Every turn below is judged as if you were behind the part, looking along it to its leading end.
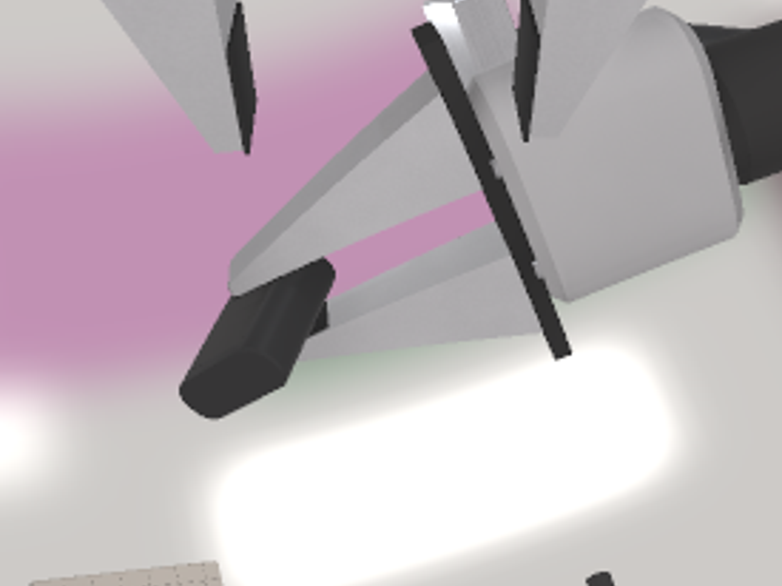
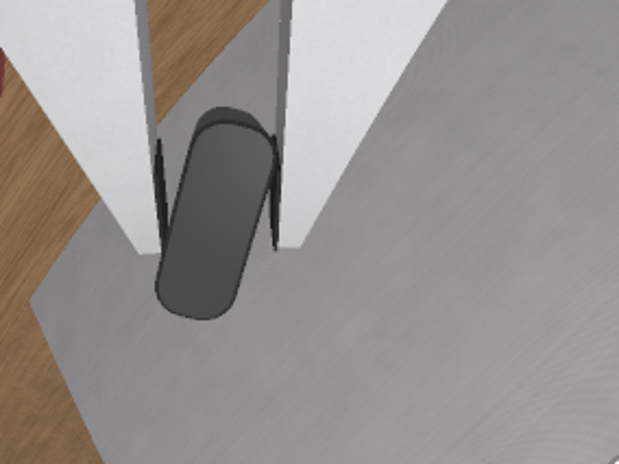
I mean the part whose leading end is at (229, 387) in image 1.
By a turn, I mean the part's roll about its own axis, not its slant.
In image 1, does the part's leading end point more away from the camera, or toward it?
Toward

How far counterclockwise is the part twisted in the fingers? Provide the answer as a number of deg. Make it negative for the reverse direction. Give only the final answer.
-17
